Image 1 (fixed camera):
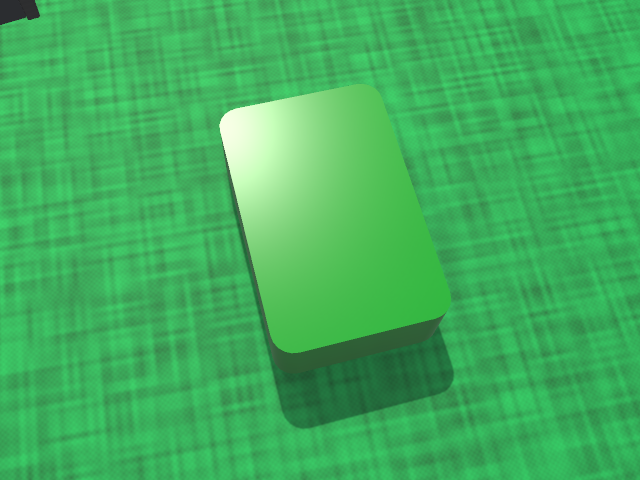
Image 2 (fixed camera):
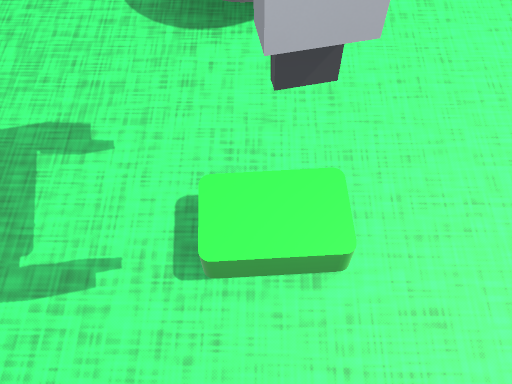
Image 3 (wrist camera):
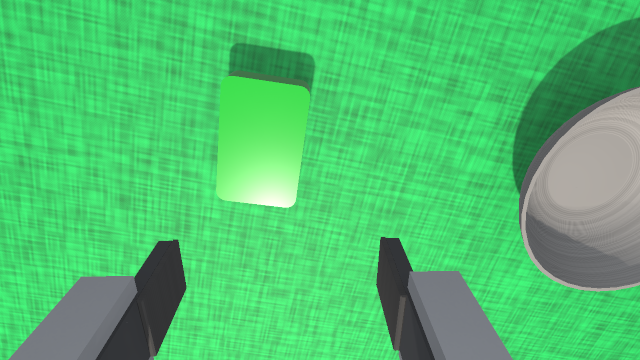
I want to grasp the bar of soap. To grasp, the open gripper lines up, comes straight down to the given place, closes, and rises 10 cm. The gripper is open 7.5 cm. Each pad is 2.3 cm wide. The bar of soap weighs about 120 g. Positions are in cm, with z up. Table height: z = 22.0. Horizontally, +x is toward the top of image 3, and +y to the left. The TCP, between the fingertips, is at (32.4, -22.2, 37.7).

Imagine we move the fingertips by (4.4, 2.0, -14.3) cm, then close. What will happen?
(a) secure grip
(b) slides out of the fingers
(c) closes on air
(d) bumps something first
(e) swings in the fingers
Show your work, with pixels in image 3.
Open fingertips: (208, 86) and (317, 86)
Their height above the table: 1.4 cm
Way in: clear.
The fingers overlap it by 1.3 cm from their tips.
Width at the pads: 6.0 cm
Once gripped, the pads press on it head-on.
Weight: about 120 g
Center of mass: (262, 141), 4.0 cm horizontally from the middle of where it's gripped
The pads can hold that.
Answer: a
